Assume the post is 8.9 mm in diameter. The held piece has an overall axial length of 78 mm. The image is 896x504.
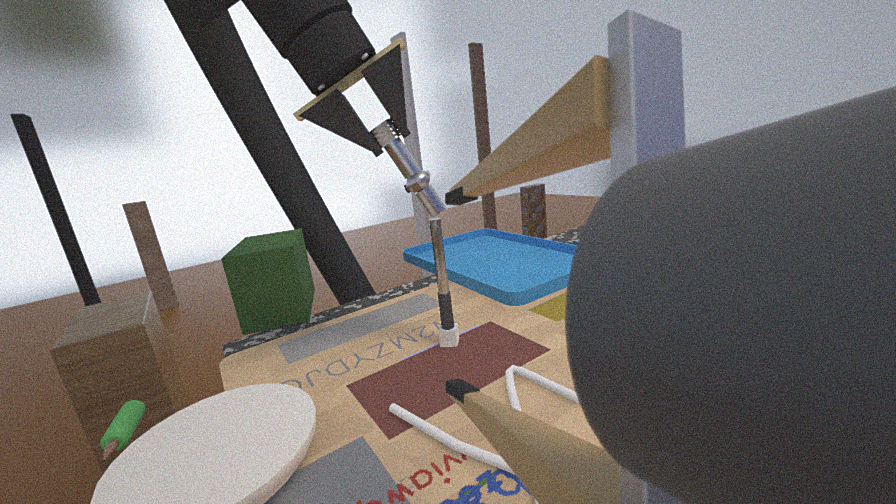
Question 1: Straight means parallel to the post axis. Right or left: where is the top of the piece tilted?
left
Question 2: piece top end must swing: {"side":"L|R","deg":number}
{"side":"R","deg":27}
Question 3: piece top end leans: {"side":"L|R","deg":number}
{"side":"L","deg":27}
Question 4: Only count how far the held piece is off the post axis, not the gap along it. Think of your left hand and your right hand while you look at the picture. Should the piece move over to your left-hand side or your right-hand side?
It should move over to the left-hand side.
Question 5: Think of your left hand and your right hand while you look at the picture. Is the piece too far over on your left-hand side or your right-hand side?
It's too far over on the right-hand side.
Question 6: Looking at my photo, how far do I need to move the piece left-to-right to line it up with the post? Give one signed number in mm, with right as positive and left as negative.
-3.6 mm
